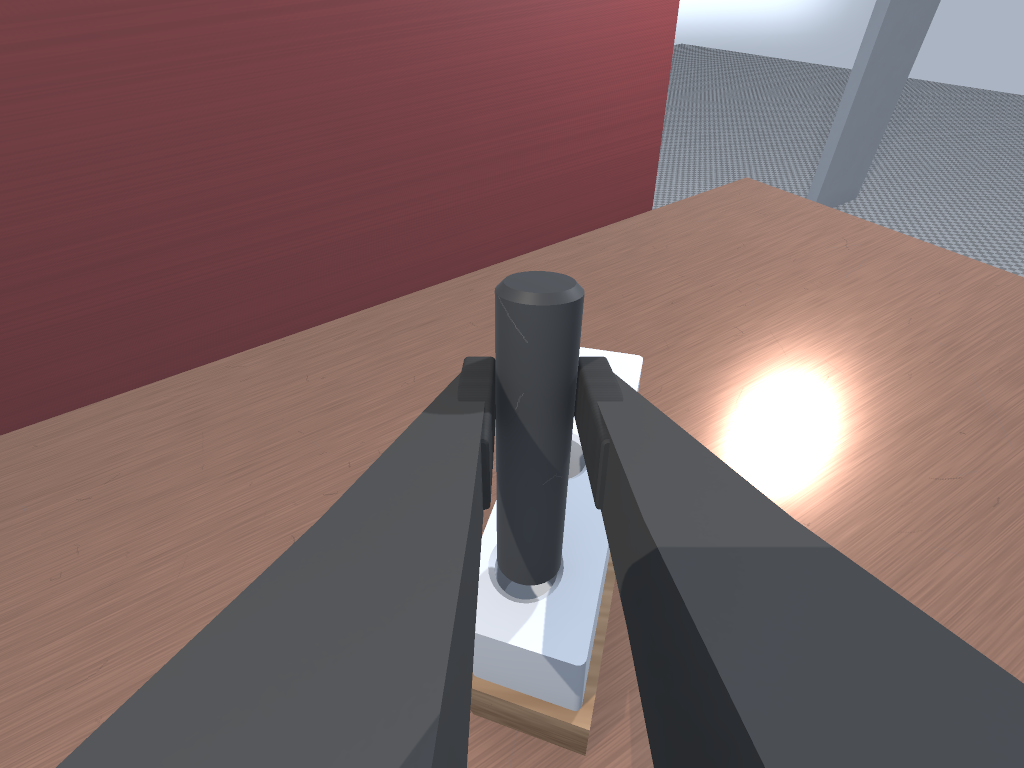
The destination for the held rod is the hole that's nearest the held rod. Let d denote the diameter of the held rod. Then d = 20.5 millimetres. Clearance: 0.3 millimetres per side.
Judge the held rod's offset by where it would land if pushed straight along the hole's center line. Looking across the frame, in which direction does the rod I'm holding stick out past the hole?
To the right.

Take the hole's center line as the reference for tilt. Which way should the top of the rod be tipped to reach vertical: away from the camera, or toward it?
toward

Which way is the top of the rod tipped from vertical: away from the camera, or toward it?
away

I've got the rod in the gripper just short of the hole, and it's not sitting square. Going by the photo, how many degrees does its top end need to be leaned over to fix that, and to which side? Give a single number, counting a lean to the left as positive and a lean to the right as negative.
6°

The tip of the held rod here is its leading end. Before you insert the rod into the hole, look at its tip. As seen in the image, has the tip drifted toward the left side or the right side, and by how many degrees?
The left side, 6 degrees

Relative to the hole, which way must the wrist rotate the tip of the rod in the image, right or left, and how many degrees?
Right, 6 degrees

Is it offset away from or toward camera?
Toward
